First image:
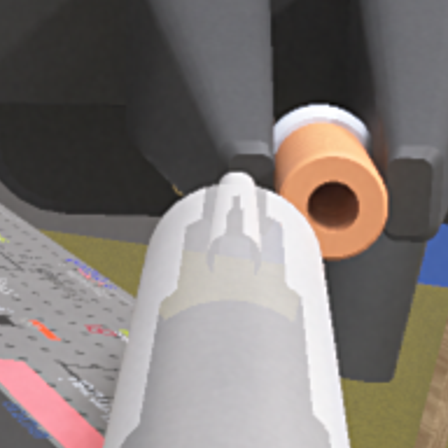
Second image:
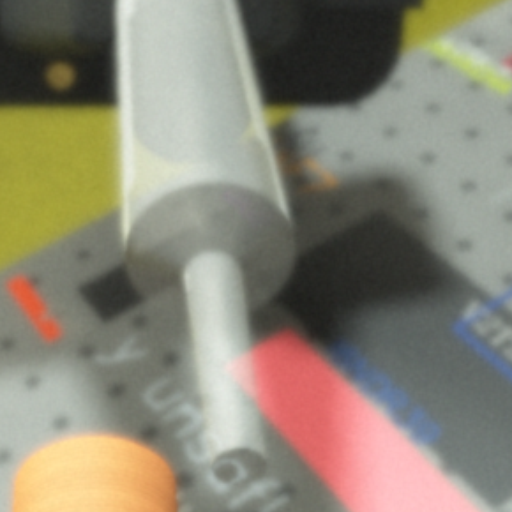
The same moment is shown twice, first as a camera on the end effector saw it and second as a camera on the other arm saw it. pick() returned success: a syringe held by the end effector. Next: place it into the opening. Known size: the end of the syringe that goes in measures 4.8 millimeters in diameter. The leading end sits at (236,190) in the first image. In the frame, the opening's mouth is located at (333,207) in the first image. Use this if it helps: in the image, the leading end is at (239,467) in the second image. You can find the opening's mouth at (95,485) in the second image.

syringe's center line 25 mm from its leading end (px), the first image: (233,269)
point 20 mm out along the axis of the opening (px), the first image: (347,249)
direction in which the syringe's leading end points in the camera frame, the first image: [0.01, -0.23, 0.97]
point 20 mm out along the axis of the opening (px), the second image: (95,287)
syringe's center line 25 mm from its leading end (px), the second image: (209,253)
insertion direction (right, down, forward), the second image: [0.00, 0.60, -0.80]
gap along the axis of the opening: 0 mm
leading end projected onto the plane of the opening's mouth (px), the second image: (239,471)
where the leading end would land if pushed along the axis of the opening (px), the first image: (236,189)
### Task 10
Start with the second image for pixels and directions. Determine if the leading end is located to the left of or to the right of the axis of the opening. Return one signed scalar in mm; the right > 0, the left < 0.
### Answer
10
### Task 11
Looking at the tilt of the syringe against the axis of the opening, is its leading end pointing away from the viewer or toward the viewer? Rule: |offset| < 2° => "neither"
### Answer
toward
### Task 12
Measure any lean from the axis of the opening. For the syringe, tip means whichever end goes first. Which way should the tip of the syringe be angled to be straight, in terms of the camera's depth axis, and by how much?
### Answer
Away from the camera, 5°
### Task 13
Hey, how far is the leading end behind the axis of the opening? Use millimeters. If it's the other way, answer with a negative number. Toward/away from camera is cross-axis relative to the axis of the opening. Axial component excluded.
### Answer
-1
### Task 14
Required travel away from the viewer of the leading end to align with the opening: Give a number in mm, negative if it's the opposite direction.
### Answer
1
